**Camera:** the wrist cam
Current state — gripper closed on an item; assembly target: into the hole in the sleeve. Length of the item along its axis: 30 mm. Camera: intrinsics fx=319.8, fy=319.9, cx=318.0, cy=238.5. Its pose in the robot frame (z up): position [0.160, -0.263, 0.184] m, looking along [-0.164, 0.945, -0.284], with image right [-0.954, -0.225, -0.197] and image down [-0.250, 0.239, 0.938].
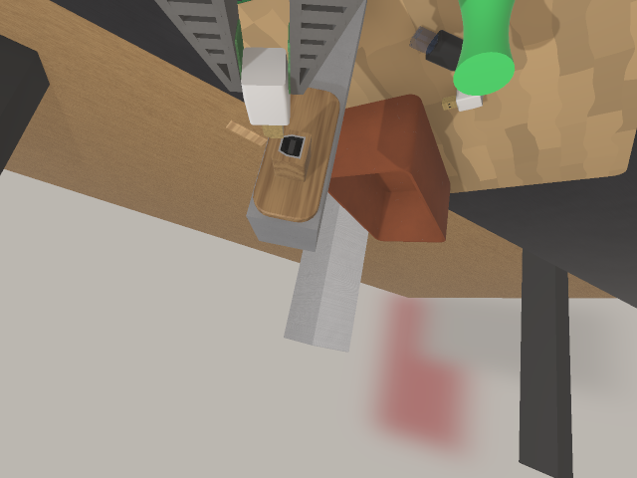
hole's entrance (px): (291, 145)
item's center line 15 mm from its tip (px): (269, 102)
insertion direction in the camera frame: [-0.04, 0.28, 0.96]
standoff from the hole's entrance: 9 mm
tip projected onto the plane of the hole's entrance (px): (276, 142)

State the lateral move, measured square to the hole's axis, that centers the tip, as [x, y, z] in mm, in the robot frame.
[-6.3, -1.2, 0.0]

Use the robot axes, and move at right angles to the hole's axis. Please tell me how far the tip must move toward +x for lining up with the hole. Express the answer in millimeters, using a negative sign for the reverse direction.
-6

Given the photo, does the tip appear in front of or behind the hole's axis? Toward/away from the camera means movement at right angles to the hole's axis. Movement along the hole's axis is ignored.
behind

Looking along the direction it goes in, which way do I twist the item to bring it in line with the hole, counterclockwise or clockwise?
Twist it 12° clockwise.

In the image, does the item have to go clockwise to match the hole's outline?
Yes.

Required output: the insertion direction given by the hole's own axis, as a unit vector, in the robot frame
[-0.19, 0.98, 0.00]
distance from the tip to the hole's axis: 6 mm
